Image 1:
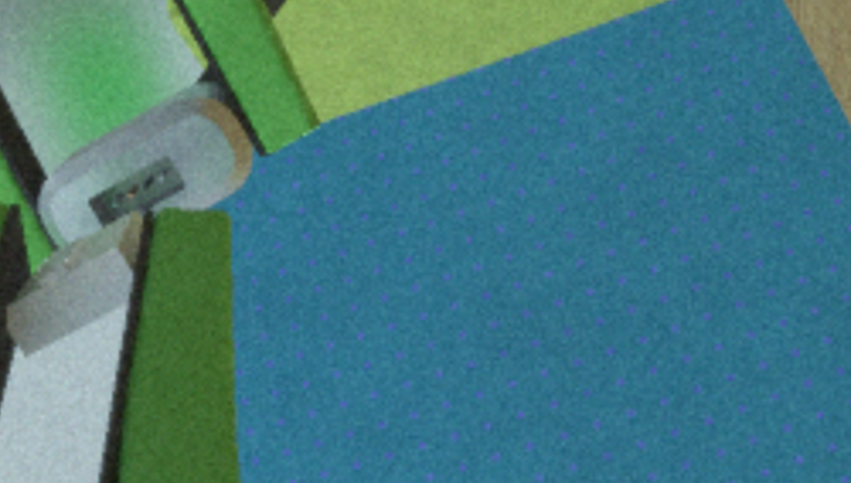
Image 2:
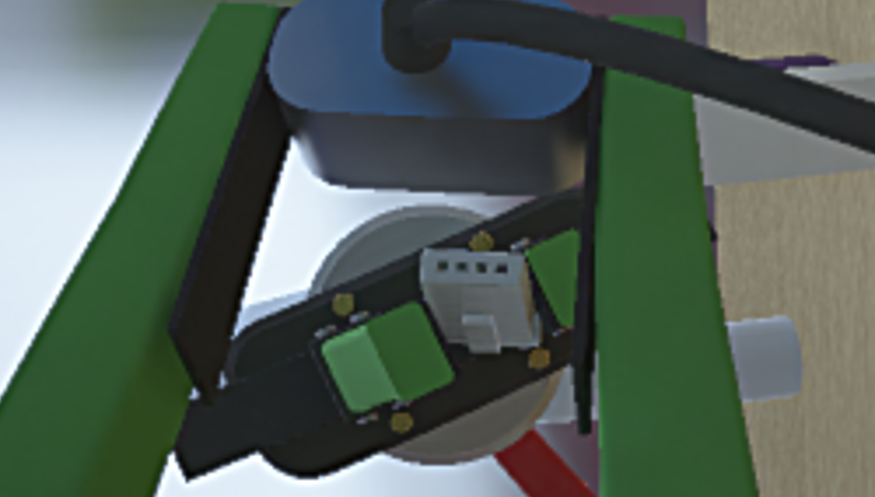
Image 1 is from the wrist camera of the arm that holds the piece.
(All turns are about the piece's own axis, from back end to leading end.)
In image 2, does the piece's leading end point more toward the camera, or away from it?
toward
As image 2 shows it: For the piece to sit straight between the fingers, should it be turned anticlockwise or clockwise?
anticlockwise
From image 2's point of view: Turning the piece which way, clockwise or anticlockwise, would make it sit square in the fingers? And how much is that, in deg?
30.8 deg anticlockwise
